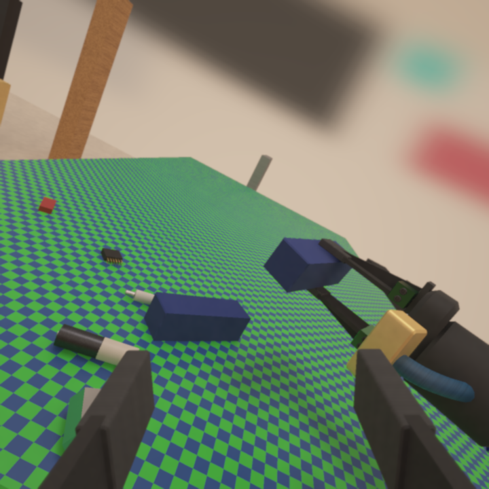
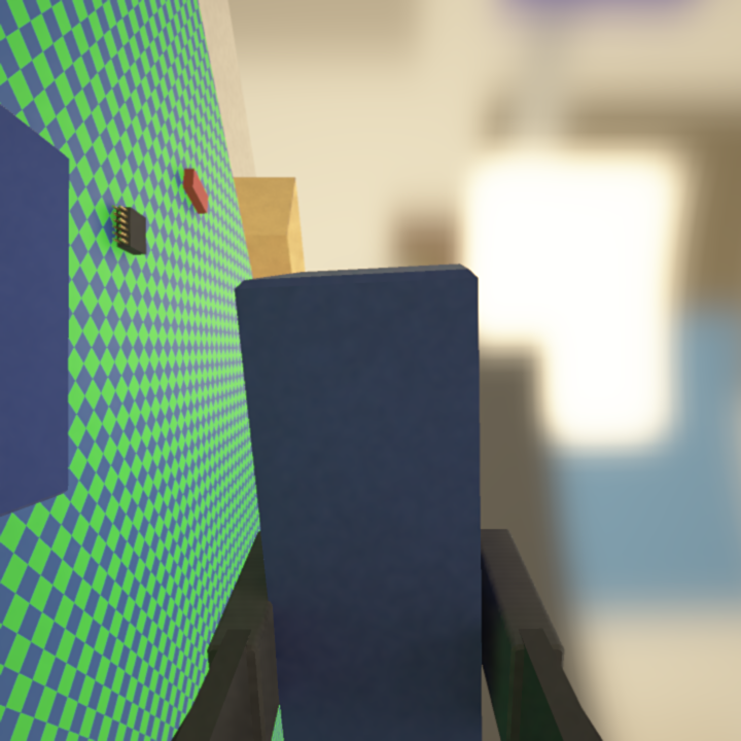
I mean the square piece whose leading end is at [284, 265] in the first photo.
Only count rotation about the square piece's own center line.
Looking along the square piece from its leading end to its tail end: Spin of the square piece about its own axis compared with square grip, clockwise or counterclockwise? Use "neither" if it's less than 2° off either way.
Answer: clockwise
